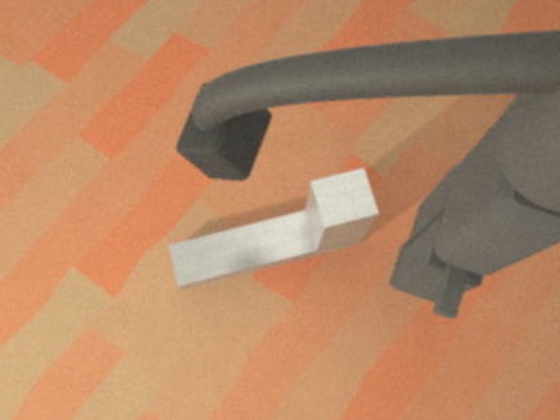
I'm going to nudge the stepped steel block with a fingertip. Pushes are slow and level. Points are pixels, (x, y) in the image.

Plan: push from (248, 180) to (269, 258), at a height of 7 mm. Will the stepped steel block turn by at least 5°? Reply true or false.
true
